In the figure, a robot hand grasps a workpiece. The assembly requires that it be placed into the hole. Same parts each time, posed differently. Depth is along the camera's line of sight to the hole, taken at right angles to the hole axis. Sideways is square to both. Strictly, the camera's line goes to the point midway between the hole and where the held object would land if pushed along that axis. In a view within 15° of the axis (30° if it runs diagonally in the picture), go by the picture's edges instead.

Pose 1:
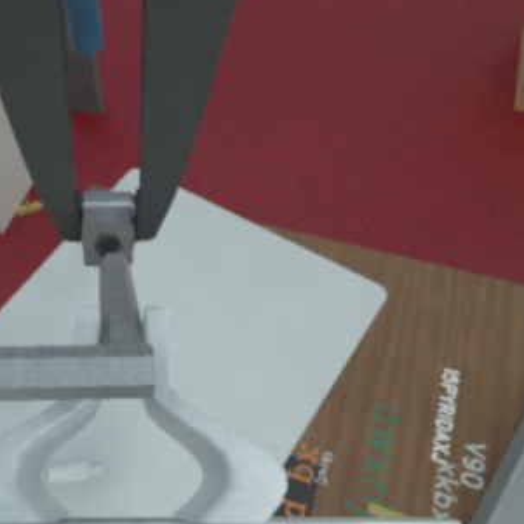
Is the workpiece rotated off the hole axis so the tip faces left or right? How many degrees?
1° left
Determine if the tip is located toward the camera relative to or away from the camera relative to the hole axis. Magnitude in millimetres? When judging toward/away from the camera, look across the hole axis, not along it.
0 mm
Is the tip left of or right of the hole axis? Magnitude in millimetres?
2 mm right

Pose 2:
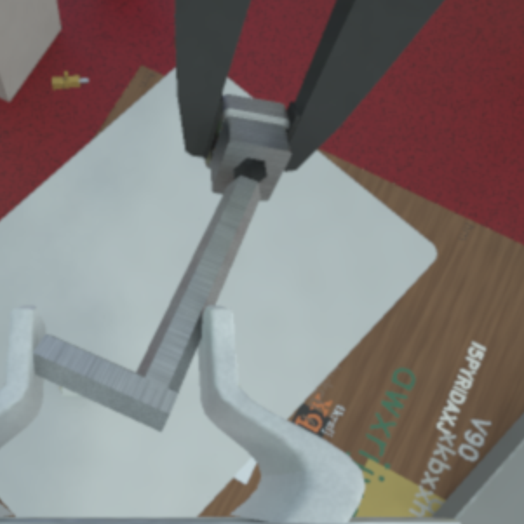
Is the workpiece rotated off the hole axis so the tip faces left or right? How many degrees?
20° right
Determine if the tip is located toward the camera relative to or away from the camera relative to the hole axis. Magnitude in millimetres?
1 mm away
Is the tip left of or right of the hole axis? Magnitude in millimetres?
2 mm left
